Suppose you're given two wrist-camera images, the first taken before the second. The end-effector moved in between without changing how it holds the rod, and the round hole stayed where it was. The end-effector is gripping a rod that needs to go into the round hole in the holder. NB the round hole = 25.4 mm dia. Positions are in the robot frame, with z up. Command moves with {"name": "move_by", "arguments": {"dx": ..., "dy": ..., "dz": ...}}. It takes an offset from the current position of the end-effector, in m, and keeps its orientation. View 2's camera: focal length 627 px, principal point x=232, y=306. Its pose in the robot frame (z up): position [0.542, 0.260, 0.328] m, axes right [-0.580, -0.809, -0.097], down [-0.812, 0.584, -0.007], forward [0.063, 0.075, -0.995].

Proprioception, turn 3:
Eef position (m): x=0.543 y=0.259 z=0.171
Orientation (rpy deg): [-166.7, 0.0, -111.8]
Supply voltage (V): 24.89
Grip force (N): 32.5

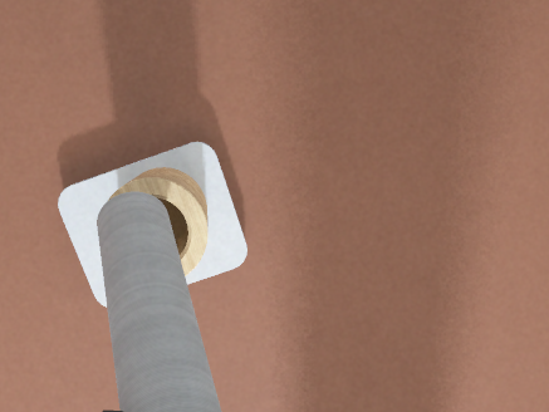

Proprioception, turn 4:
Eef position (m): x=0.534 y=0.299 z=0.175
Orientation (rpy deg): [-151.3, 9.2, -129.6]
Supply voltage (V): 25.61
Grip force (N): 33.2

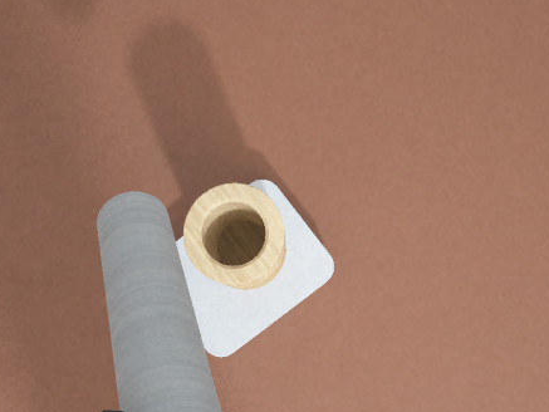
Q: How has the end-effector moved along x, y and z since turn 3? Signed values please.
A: x=-0.009 y=0.040 z=0.004

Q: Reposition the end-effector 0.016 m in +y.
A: {"name": "move_by", "arguments": {"dx": 0.000, "dy": 0.016, "dz": 0.000}}

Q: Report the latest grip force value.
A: 33.2 N
